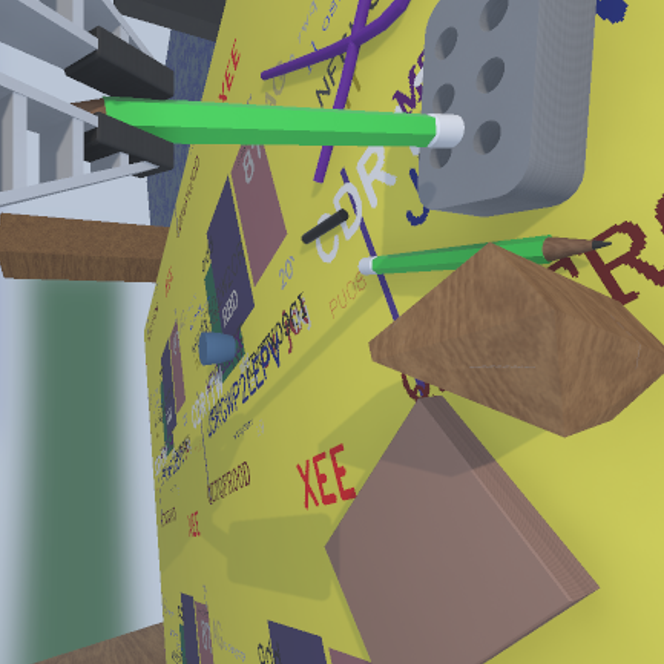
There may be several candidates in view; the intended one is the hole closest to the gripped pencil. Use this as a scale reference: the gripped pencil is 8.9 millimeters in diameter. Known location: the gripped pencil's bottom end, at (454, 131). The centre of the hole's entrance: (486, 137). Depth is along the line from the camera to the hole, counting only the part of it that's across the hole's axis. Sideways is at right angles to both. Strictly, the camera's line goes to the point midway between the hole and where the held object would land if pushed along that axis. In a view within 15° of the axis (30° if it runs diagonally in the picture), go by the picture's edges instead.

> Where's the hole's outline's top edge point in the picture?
(493, 120)
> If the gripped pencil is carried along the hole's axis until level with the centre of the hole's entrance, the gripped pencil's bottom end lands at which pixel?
(478, 137)
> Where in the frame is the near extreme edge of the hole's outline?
(498, 140)
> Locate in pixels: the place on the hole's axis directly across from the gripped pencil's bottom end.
(462, 131)
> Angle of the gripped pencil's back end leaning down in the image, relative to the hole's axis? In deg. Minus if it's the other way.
8.3
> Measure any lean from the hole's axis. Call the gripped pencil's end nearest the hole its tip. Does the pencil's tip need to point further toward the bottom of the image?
Yes
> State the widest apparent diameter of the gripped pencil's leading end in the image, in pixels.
26 px
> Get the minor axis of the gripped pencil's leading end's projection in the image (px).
17 px
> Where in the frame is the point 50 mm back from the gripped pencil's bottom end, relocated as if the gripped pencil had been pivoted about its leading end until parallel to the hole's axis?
(303, 91)
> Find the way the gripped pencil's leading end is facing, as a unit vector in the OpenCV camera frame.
[0.90, -0.15, 0.41]
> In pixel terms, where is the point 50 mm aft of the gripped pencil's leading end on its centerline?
(302, 126)
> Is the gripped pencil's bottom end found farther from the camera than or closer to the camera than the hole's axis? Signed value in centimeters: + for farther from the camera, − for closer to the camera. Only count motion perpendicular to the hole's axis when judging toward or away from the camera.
0.3
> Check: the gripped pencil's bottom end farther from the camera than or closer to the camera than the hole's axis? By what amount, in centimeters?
Farther, 0.3 cm
